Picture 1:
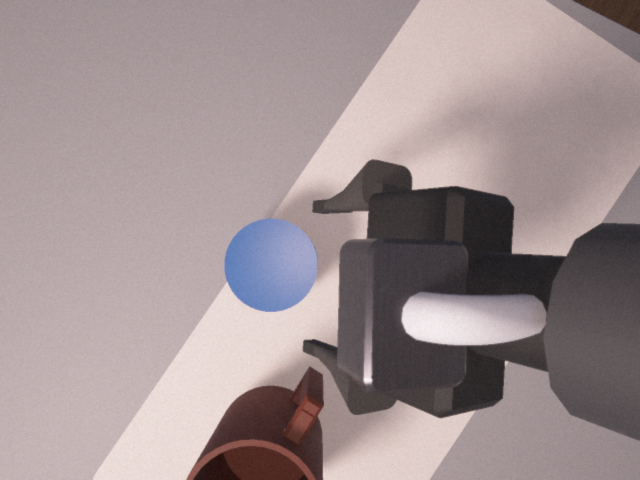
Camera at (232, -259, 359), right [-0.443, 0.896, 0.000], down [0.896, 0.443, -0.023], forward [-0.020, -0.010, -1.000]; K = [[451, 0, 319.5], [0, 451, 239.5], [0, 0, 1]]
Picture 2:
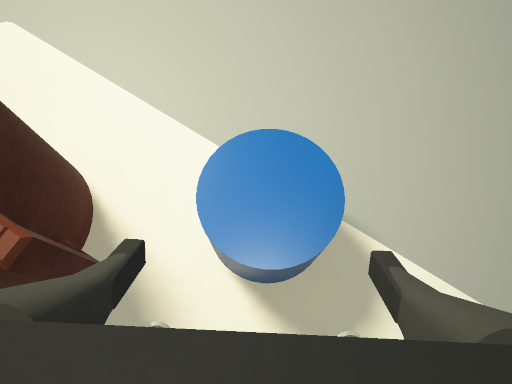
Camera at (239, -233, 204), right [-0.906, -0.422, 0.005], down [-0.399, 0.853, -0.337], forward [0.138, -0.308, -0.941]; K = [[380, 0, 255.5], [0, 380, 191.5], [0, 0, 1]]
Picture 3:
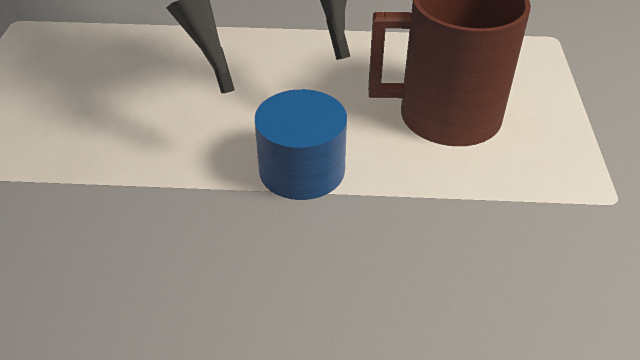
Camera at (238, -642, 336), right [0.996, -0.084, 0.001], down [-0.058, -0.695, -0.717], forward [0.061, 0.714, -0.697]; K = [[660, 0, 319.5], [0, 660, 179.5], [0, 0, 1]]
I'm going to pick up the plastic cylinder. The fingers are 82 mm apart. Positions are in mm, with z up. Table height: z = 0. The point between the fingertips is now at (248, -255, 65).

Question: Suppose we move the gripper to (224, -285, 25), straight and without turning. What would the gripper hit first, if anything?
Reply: The plastic cylinder

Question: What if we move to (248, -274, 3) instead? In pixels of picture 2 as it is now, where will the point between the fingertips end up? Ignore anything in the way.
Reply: (271, 245)

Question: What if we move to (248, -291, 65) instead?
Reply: (294, 175)
